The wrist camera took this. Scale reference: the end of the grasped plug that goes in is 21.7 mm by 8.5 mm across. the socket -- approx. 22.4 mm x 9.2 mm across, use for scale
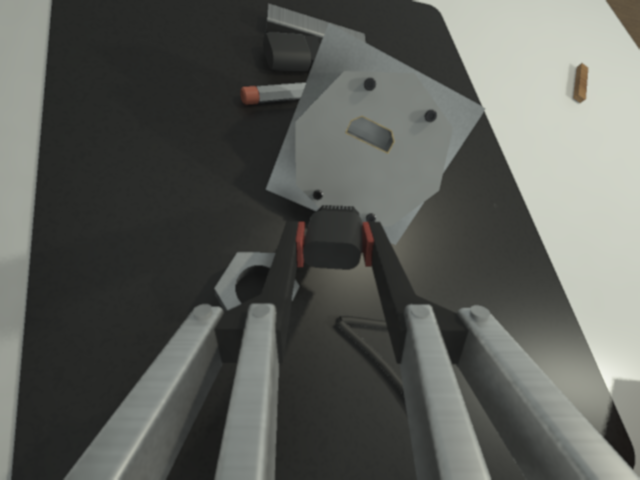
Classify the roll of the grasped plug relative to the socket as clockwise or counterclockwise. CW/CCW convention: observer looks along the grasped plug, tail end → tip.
counterclockwise
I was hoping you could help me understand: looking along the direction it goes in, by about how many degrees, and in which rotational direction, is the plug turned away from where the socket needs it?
24.3° counterclockwise
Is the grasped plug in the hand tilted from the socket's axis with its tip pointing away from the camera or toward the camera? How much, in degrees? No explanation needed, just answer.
toward, 2.9°
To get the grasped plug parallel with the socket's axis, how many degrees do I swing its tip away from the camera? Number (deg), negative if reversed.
2.9
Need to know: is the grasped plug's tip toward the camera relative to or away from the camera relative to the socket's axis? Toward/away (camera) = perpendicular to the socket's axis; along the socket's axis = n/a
away
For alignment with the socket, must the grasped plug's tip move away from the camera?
no
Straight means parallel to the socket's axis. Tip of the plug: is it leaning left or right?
Right.
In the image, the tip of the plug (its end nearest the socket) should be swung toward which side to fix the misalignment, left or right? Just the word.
left
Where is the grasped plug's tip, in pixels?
[337, 212]
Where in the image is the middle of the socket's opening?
[371, 133]
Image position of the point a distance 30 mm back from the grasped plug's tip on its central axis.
[332, 245]
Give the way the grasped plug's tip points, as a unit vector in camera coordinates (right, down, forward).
[0.12, -0.53, 0.84]
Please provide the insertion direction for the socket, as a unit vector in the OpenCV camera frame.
[0.04, -0.47, 0.88]
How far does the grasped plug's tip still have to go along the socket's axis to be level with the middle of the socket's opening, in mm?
Unclear from nearly end-on: roughly 0 to 11 mm. A look from the side would settle it.
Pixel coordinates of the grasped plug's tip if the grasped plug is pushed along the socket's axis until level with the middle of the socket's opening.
[337, 206]
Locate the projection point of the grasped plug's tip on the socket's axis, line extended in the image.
[374, 136]
